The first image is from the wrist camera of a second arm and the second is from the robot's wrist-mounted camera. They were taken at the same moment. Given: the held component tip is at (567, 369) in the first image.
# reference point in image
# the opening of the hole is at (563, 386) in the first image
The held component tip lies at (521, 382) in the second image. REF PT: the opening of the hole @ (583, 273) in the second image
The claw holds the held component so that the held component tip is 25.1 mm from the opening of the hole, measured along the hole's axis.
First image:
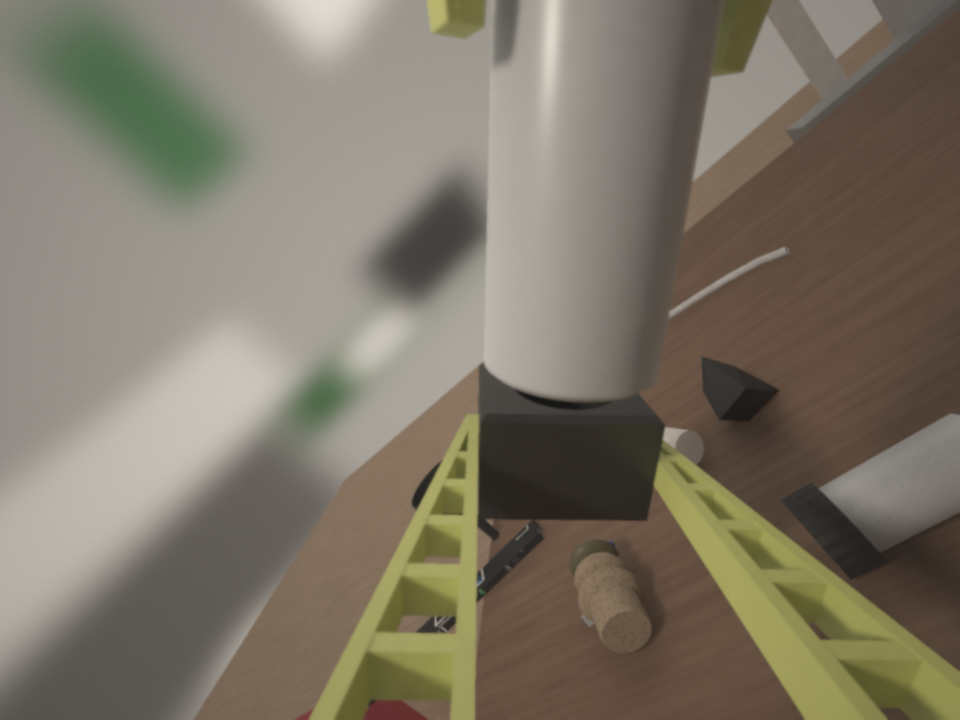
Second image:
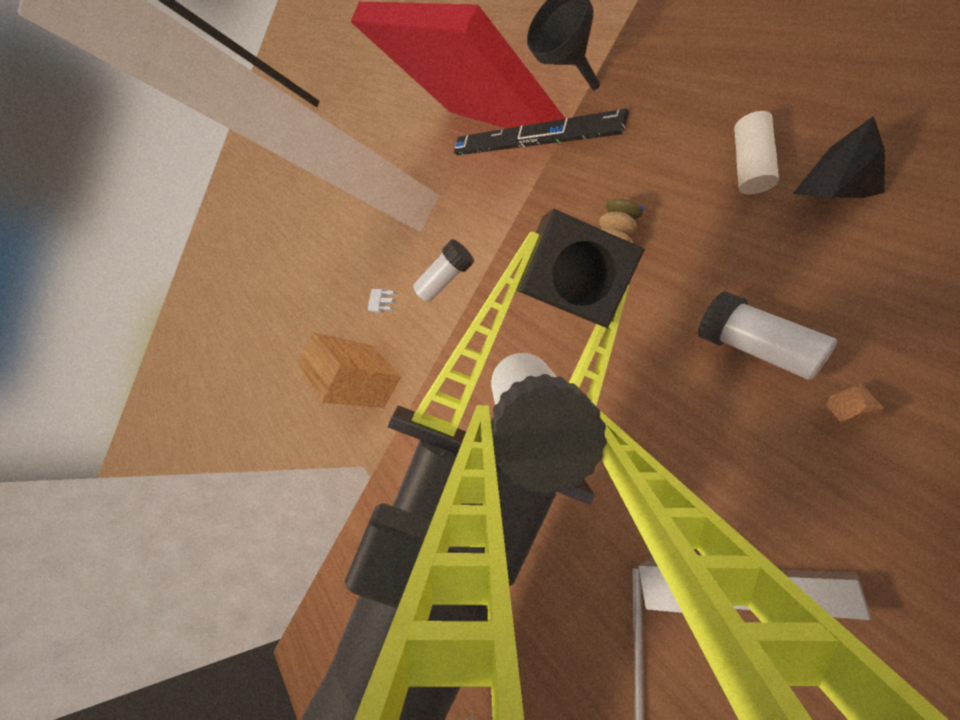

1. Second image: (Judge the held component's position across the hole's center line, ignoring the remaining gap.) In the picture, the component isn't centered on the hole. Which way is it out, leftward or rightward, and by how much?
Leftward, 30 mm

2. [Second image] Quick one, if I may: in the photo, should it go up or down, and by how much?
Up, 43 mm

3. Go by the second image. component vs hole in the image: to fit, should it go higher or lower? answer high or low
high
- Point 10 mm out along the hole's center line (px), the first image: (566, 353)
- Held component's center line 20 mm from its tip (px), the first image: (581, 225)
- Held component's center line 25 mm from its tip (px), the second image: (530, 400)
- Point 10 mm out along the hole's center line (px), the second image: (590, 274)
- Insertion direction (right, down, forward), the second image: [-0.03, -0.21, 0.98]
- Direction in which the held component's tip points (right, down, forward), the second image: [-0.03, -0.21, 0.98]
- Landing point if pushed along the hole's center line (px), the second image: (514, 367)
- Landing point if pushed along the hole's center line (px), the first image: (553, 509)

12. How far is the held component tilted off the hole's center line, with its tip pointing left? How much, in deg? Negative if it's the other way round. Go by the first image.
0

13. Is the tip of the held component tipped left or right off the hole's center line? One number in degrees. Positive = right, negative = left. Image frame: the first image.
0

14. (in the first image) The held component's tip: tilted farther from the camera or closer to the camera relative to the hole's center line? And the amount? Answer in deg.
0°
